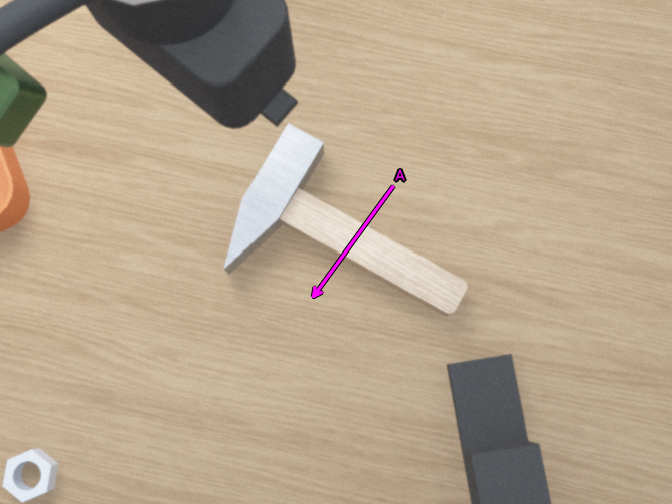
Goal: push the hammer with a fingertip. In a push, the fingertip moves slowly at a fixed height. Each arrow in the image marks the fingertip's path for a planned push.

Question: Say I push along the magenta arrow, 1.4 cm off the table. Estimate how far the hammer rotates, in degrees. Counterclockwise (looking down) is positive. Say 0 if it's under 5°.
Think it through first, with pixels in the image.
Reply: The push goes from (393, 186) to (313, 296).
In the image, it goes mostly down.
The center of mass is at (282, 195).
The push's line passes right of the center of mass.
Pushing down, right of the center of mass, turns it clockwise.
Answer: -45
